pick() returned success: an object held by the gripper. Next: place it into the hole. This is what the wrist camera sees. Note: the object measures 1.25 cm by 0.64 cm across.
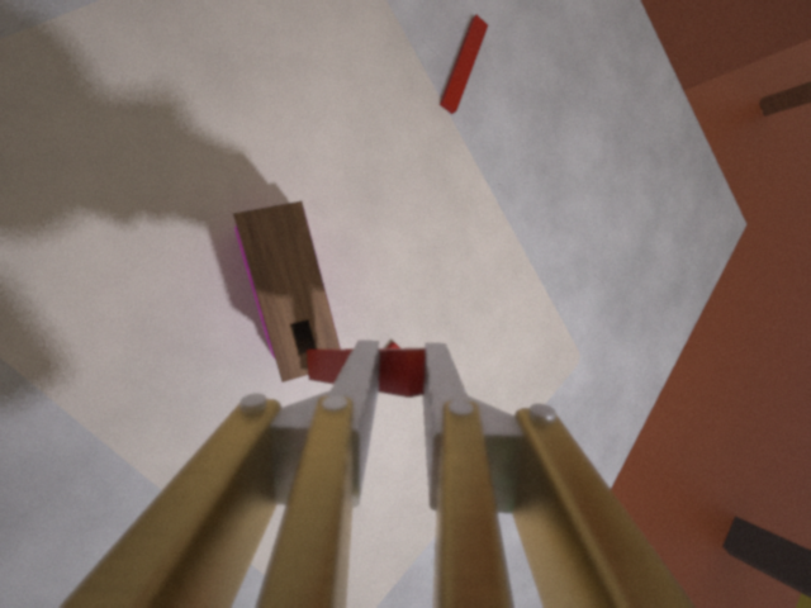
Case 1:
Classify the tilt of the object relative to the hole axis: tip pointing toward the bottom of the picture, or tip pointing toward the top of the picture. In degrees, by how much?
11° down
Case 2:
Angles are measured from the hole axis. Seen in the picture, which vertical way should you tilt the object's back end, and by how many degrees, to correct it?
Down, 11°
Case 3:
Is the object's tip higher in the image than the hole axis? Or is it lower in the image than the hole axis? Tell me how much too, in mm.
10.8 mm lower
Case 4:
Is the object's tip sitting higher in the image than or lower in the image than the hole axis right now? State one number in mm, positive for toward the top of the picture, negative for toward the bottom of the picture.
-10.8
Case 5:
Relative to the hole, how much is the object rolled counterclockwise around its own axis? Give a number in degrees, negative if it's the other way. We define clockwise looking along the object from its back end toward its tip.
-14
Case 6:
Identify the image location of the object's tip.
(314, 364)
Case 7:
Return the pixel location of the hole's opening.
(303, 337)
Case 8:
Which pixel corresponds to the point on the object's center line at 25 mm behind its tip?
(339, 366)
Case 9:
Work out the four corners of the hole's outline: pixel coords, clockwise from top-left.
(289, 324), (308, 319), (316, 350), (298, 355)
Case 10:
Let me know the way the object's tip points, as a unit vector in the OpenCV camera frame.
[-0.56, 0.10, 0.82]
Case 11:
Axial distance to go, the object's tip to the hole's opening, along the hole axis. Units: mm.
Hard to tell from nearly end-on: about 1 to 20 mm. A look from the side would settle it.
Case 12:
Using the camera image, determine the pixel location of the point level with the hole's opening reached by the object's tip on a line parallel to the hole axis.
(314, 361)
